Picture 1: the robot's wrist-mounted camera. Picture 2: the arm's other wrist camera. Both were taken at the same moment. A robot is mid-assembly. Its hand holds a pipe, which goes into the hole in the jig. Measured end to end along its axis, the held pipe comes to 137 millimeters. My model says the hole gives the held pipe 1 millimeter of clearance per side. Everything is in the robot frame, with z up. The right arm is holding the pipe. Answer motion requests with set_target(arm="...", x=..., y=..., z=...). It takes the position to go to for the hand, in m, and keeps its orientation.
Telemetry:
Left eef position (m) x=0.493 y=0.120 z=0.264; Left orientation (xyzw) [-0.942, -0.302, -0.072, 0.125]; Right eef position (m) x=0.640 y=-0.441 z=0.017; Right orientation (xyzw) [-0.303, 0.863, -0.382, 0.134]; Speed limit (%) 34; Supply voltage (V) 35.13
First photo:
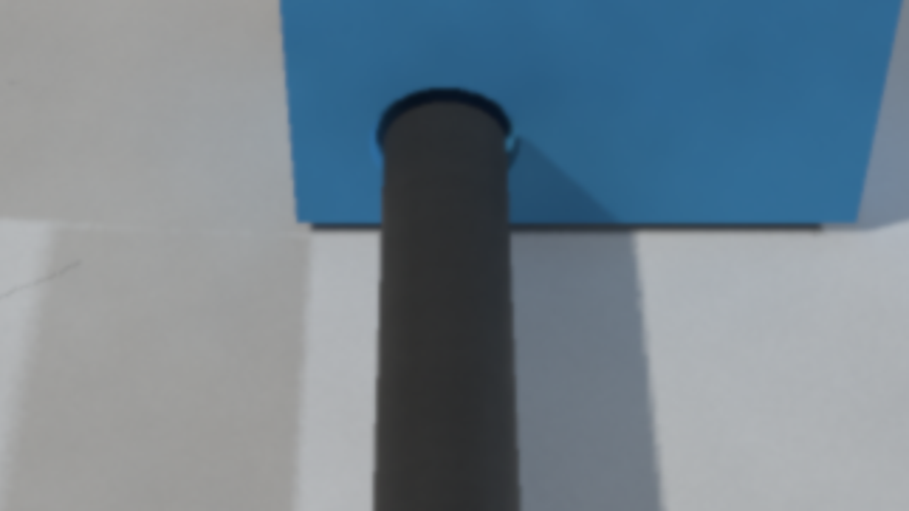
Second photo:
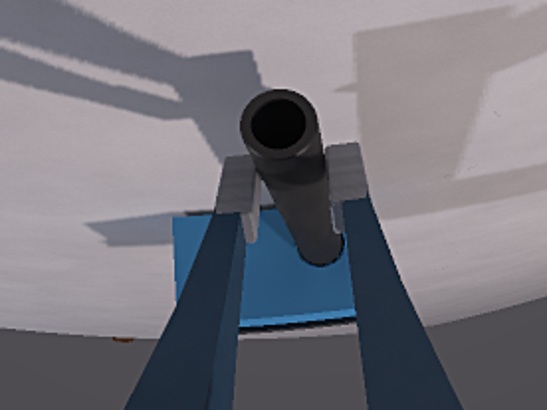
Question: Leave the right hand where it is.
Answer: set_target(arm="right", x=0.640, y=-0.441, z=0.017)
